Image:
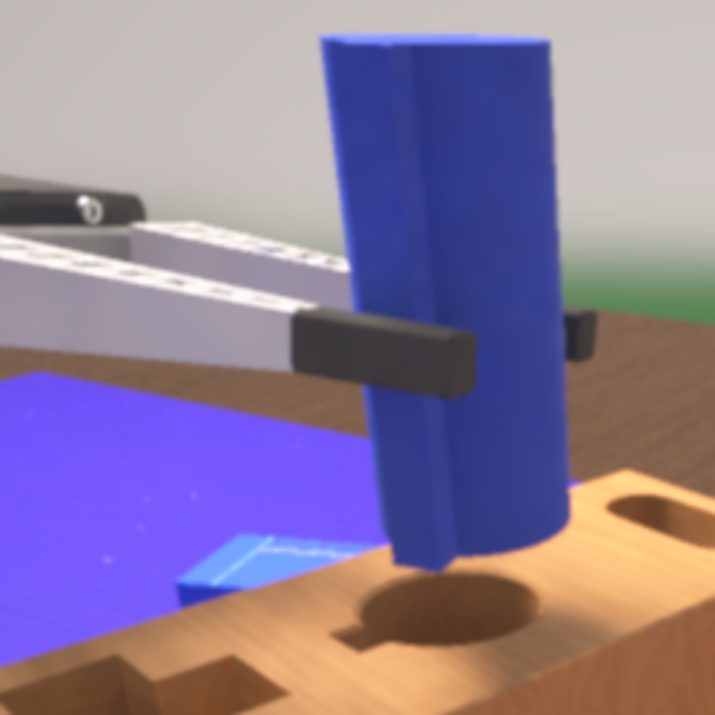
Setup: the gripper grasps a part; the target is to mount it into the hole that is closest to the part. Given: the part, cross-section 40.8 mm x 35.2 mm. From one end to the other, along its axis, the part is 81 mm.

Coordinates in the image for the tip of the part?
(477, 518)
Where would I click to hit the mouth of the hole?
(451, 604)
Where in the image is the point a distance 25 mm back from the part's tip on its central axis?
(466, 388)
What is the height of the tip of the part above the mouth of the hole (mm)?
20.3
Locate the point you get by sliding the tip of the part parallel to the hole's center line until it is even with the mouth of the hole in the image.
(484, 615)
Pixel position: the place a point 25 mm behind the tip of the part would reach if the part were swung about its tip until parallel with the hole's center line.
(467, 387)
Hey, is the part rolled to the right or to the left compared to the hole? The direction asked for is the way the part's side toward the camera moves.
Right
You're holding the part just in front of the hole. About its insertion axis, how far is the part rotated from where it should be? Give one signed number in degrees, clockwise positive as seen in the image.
-27°
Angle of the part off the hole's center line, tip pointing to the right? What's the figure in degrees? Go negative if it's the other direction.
+1
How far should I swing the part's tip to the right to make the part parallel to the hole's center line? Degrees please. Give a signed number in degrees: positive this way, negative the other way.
-1
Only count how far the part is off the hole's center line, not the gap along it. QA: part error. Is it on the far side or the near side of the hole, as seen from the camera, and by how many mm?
Near side, 6.3 mm
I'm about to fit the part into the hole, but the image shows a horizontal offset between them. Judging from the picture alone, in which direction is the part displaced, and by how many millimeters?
Right, 6.2 mm.
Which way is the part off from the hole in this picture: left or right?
right
